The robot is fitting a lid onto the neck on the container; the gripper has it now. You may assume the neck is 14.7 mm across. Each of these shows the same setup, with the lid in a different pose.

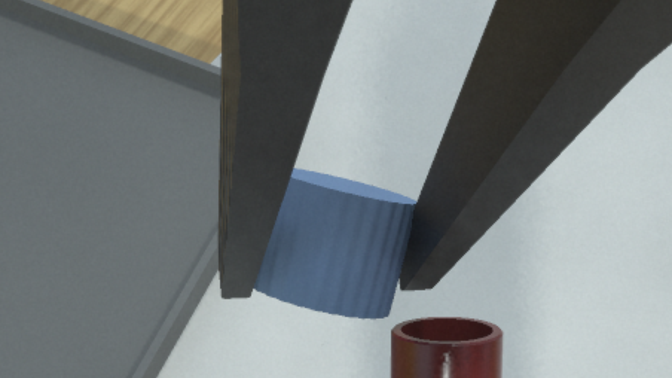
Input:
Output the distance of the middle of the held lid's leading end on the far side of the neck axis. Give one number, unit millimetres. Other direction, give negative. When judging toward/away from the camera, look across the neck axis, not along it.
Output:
-2.3
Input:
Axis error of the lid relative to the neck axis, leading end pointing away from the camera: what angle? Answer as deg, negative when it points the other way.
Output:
-3
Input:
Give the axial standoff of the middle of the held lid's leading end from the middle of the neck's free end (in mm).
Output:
5.1 mm

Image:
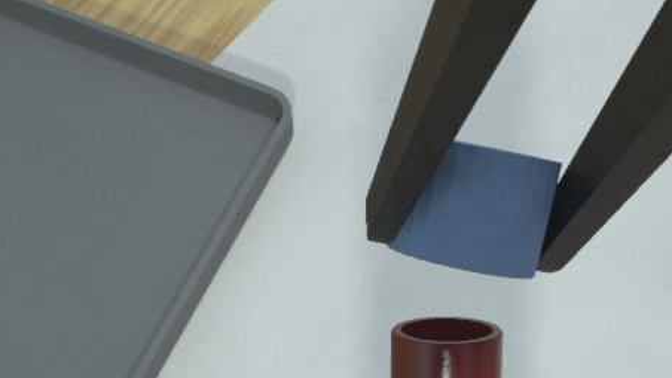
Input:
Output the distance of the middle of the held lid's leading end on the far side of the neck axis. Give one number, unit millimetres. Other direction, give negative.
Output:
0.5
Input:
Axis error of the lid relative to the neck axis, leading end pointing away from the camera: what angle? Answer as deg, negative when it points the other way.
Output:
-5
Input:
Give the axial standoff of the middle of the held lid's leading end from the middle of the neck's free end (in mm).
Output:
9.1 mm

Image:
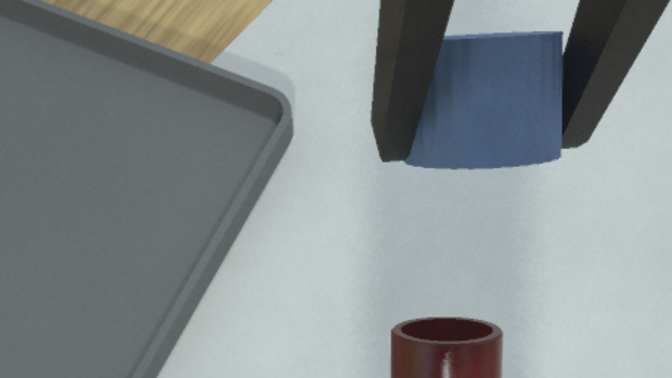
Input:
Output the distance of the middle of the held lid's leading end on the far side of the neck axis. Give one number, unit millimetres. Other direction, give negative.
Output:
-1.5
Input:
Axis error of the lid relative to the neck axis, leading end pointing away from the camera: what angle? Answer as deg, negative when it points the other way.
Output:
1
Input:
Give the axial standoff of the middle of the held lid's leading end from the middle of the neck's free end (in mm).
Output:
22.4 mm

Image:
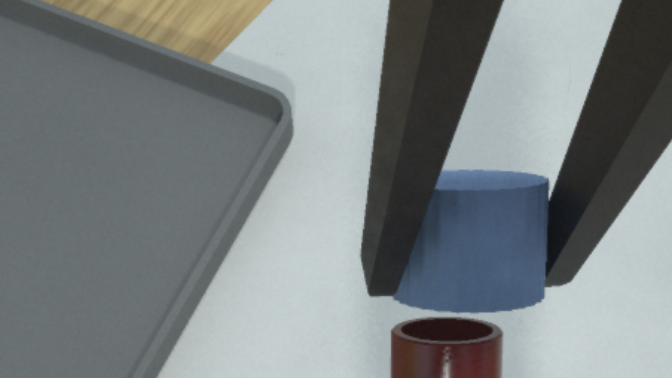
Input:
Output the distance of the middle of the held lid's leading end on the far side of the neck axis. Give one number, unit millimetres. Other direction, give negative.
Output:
-2.6
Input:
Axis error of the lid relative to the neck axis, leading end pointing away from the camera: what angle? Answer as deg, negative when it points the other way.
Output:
0
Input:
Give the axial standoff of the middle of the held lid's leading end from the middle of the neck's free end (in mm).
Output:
5.3 mm

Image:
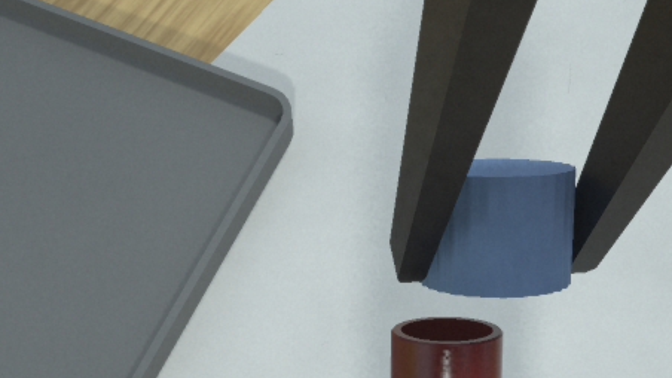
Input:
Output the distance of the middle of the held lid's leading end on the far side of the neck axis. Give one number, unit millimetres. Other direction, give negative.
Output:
1.2
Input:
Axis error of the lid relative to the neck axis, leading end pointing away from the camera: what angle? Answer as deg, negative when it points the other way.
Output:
0
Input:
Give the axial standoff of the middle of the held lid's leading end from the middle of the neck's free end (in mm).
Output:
6.3 mm

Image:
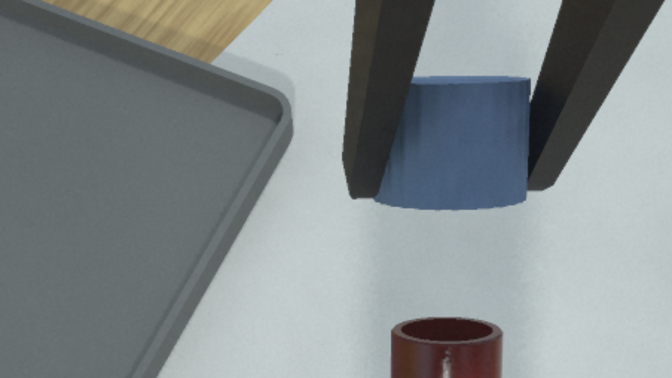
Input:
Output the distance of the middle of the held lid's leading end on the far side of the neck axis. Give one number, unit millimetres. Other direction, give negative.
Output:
0.0
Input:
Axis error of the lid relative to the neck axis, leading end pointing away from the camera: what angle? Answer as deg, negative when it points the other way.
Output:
0
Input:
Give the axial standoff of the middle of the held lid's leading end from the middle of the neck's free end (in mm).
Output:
17.2 mm
